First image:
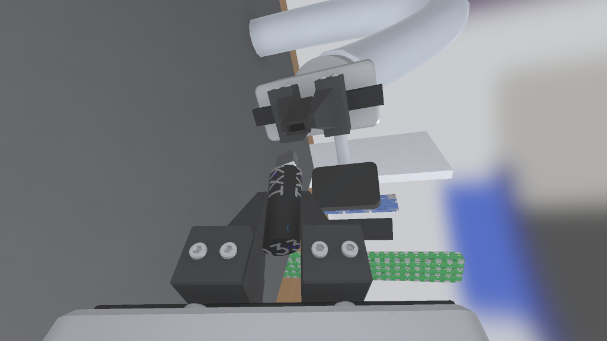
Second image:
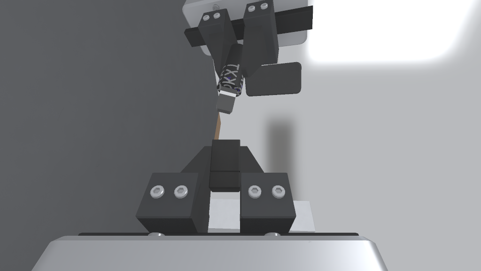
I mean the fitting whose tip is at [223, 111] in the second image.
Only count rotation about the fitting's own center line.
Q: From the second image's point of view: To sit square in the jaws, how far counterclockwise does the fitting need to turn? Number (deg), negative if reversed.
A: +25.7

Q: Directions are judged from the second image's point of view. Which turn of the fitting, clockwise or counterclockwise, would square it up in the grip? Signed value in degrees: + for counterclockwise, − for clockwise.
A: +25.7

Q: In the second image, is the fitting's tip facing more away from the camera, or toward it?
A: Toward
